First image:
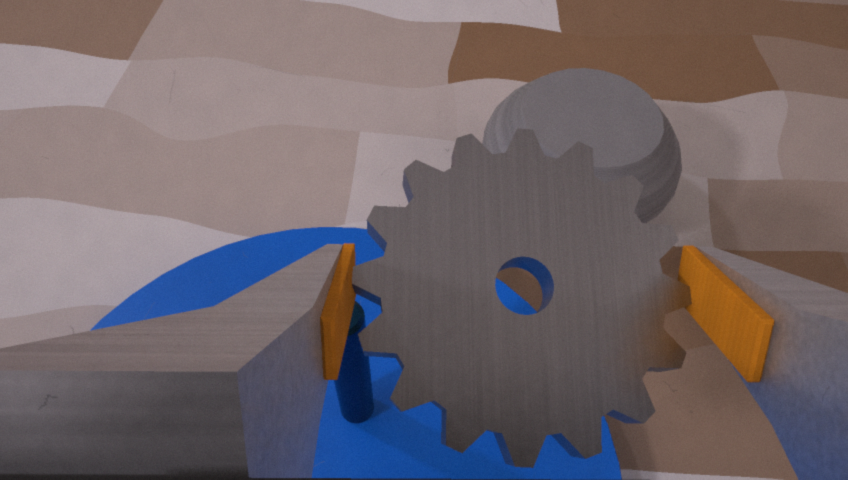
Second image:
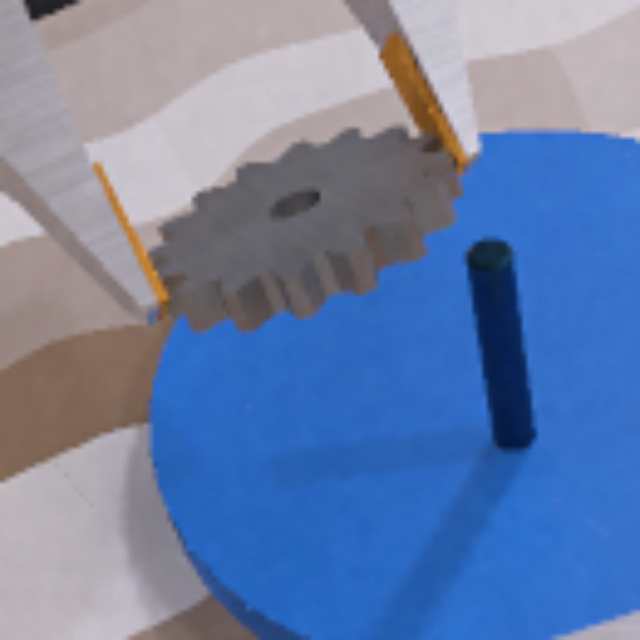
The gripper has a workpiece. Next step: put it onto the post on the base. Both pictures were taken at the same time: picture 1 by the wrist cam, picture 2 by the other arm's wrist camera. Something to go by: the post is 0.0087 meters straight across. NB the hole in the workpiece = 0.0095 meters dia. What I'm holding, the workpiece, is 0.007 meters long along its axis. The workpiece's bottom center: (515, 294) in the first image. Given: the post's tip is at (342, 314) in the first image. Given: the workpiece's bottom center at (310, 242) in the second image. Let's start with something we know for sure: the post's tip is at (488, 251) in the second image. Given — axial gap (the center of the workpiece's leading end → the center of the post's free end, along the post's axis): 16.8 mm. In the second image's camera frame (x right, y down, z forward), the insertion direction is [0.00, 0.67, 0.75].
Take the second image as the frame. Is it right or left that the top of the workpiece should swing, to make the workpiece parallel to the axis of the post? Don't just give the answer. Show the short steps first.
Bottom at (310, 242)
10 mm back along its center line: (289, 191)
If it were straight, that would be at (300, 197)
The difference has a component of 10.0 px left
At about 6.01 px/mm, that's 10.0 / 6.01 = 1.7 mm
Its top leans asin(1.7 / 10) = 10° that way, so its bottom points right
Final answer: Right
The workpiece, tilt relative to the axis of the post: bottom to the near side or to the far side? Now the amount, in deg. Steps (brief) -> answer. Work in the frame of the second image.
Bottom at (310, 242)
10 mm back along its center line: (289, 191)
If it were straight, that would be at (300, 197)
The difference has a component of 11.0 px to the far side
At about 3.87 px/mm, that's 11.0 / 3.87 = 2.8 mm
Its top leans asin(2.8 / 10) = 16° that way, so its bottom points to the near side
Final answer: Near side, 16 deg
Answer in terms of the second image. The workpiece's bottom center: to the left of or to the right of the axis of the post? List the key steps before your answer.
Bottom at (310, 242), post at (488, 251)
Gap along the axis ≈ 16.8 mm
Pushed straight on, it lands at (326, 312)
Its miss has a component of 171.1 px left
Scale that way ≈ 5.64 px/mm
Offset = 171.1 / 5.64 = 30.3 mm
Final answer: Left
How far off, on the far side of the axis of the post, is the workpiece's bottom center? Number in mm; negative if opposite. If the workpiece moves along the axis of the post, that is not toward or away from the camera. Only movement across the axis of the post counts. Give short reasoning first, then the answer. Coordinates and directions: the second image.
The second image: bottom at (310, 242), post at (488, 251)
The first image: bottom at (515, 294), post at (342, 314)
Let g be the gap along the axis, d the offset away from the second image's camera, and s the offset to the right in the second image
s ≈ -30.4 mm
In the second image it looks 5.8 mm out along the axis: 0.74 g + 0.67 d + 0.04 s = 5.8
In the first image it looks -1.7 mm out along the axis: 0.48 g - 0.71 d + 0.51 s = -1.7
Solving: g = 16.8 mm, d = -8.1 mm
Final answer: -8.1
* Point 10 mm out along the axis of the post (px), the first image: (337, 288)
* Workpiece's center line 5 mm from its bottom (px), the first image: (521, 288)
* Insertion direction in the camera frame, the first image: [-0.03, 0.58, 0.82]
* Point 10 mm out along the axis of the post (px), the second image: (483, 209)
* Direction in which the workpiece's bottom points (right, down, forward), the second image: [0.23, 0.80, 0.55]
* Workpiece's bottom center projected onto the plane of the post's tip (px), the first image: (502, 338)
